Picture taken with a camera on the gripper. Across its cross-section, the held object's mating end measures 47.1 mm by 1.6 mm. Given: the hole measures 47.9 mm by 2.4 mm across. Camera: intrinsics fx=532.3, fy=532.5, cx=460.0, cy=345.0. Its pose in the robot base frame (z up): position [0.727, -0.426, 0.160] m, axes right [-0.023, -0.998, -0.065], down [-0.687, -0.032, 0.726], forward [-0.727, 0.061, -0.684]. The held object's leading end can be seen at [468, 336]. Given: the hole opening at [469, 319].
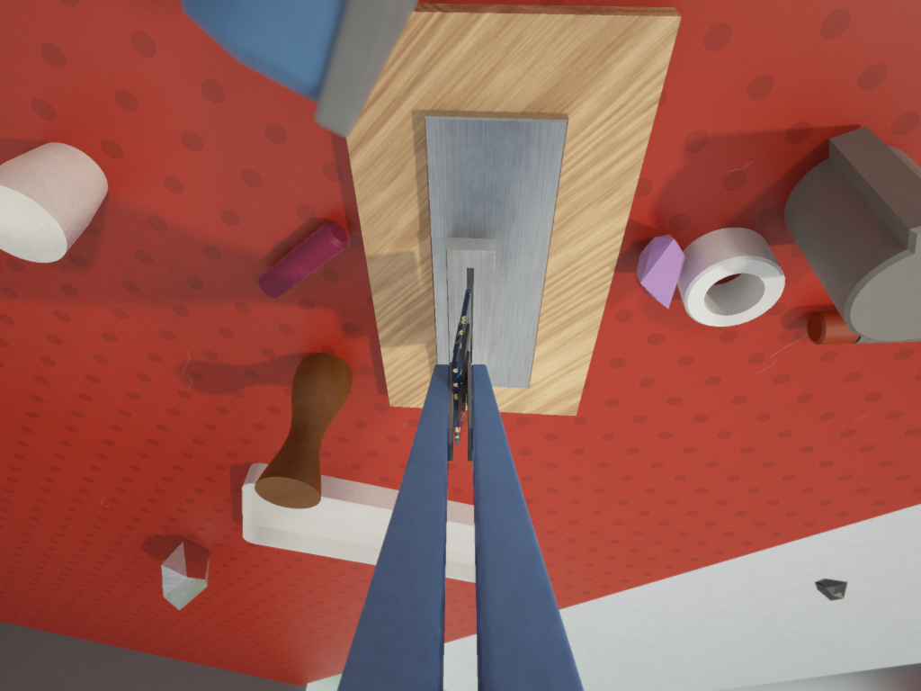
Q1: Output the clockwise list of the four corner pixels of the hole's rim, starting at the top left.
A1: [466, 267], [474, 268], [472, 363], [466, 363]
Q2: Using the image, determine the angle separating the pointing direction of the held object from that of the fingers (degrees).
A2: 21
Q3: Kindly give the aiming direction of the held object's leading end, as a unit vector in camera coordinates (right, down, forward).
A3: [0.14, -0.77, 0.62]
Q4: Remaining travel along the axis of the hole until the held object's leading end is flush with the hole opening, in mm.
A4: 8.7 mm
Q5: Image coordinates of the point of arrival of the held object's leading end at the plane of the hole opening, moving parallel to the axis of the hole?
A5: [469, 319]
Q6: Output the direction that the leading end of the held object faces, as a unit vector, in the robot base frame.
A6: [0.08, -0.08, -0.99]
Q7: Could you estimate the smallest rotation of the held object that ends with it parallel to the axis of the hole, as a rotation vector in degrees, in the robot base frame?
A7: [5, 5, 0]
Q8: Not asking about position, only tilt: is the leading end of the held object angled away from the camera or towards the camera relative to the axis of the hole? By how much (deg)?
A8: 5° towards
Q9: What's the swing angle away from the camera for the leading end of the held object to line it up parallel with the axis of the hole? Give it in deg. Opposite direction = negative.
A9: 5
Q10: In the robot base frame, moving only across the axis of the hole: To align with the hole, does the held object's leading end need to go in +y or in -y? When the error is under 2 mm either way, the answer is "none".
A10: none
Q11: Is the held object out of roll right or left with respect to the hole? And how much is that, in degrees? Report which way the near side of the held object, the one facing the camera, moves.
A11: 0°
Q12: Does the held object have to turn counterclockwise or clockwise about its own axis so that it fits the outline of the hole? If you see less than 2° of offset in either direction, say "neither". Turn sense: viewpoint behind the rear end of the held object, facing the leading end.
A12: neither
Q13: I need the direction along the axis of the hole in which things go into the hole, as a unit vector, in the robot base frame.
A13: [0.00, 0.00, -1.00]
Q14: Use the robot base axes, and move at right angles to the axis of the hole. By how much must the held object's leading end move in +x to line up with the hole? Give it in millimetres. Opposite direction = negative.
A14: -0.3
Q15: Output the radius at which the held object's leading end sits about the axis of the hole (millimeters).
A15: 0.3
